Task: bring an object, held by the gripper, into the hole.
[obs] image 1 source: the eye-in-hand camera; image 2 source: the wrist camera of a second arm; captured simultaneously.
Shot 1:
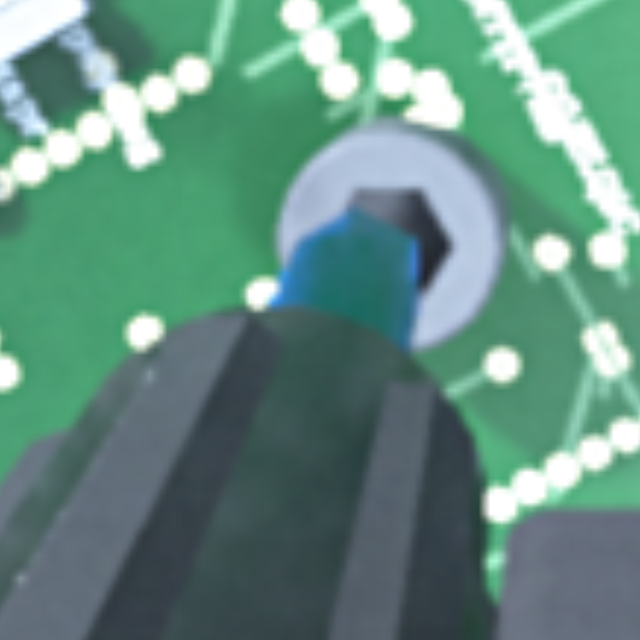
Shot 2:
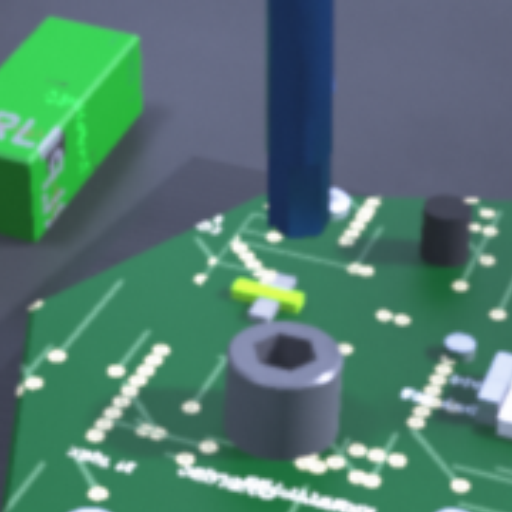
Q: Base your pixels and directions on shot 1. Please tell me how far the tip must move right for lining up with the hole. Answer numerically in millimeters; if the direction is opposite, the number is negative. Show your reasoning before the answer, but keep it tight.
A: Tip at (358, 271), hole at (389, 245)
Gap along the axis ≈ 17.6 mm
Pushed straight in, it lands at (389, 228)
Its miss has a component of 0.1 px left
Scale that way ≈ 15.79 px/mm
Offset = 0.1 / 15.79 = 0.0 mm
Answer: 0.0

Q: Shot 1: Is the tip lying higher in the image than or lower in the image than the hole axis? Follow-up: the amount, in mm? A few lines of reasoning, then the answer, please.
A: Tip at (358, 271), hole at (389, 245)
Gap along the axis ≈ 17.6 mm
Pushed straight in, it lands at (389, 228)
Its miss has a component of 16.5 px up in the image
Scale that way ≈ 15.72 px/mm
Offset = 16.5 / 15.72 = 1.0 mm
Answer: Higher, 1.0 mm

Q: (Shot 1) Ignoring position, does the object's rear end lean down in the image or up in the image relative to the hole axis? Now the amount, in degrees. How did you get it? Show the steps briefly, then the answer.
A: Tip at (358, 271)
50 mm back along its center line: (287, 479)
If it were straight, that would be at (221, 460)
The difference has a component of 19.4 px down in the image
At about 23.82 px/mm, that's 19.4 / 23.82 = 0.8 mm
Its rear end leans asin(0.8 / 50) = 1° that way, so its tip points up in the image
Answer: Down, 1°
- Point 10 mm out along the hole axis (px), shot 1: (373, 269)
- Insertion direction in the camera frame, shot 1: [0.00, -0.25, 0.97]
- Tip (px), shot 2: (299, 225)
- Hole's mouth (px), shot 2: (285, 351)
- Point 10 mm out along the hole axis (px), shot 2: (289, 278)
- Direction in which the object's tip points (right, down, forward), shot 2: [-0.01, 0.95, 0.30]
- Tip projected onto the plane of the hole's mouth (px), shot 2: (290, 355)

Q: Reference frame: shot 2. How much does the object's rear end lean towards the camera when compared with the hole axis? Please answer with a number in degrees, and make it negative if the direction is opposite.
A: 1

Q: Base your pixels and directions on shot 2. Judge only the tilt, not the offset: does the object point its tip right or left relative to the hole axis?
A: Right

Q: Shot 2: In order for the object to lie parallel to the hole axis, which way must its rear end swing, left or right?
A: Right
